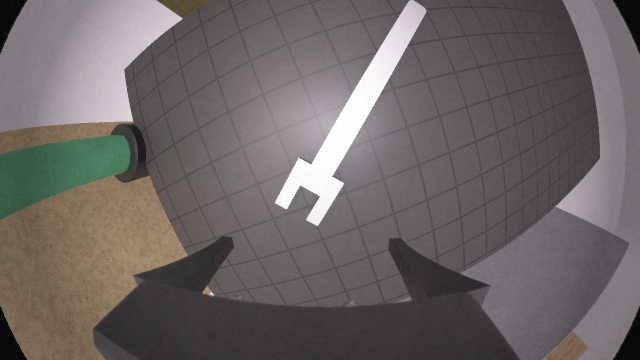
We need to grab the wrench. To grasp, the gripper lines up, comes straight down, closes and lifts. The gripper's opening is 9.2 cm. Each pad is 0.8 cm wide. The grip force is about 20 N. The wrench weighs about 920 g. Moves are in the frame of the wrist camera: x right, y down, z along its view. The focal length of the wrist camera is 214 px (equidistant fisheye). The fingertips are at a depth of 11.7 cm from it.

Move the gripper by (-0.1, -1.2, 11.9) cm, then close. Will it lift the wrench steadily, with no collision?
No

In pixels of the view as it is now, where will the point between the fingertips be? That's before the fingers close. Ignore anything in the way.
(313, 202)

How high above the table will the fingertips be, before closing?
0.8 cm
